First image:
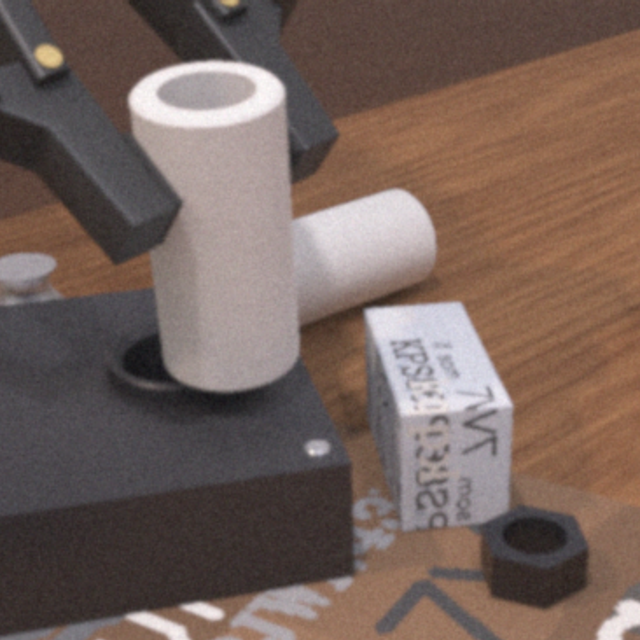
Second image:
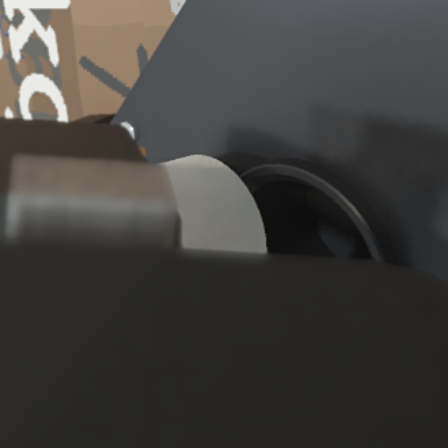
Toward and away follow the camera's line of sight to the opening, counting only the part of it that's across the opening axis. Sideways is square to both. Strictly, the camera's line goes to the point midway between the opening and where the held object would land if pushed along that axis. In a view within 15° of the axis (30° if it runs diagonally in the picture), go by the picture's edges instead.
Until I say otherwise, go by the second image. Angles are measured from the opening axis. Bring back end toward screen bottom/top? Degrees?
Toward screen bottom, 7°
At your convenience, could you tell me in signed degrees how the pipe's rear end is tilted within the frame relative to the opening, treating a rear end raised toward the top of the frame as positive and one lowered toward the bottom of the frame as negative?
+7°
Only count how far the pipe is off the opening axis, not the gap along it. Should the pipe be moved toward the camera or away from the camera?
toward the camera
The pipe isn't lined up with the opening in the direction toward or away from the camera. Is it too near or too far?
Too far
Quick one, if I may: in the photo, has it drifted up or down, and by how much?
Up, 13.0 mm
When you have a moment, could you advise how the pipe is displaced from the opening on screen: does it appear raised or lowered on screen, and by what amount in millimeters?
Raised, 13.0 mm
